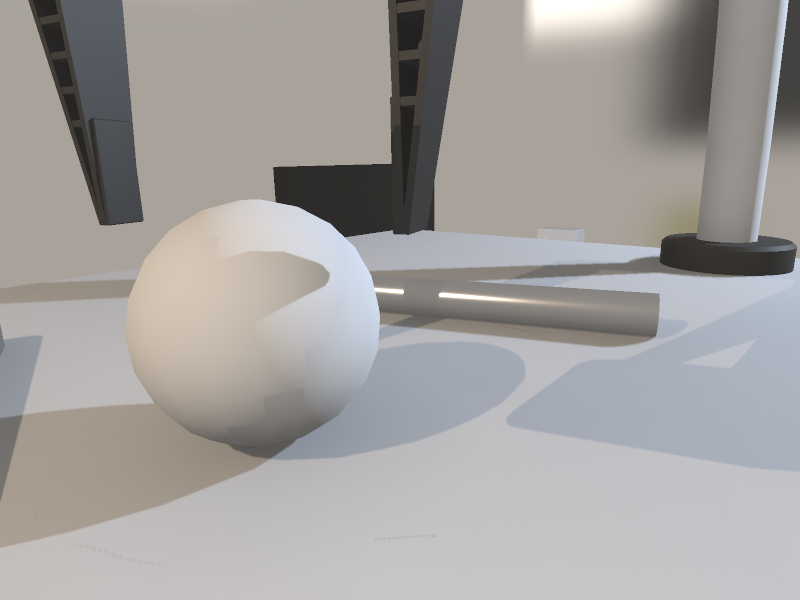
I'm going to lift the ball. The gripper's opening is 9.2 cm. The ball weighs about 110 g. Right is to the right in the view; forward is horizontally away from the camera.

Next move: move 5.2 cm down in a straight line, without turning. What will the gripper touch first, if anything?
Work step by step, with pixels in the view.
Path of the gripper's tip: [249, 226] to [264, 400]
Height above the table: 6.2 cm to 1.0 cm
Nothing is in the way.
Answer: Nothing
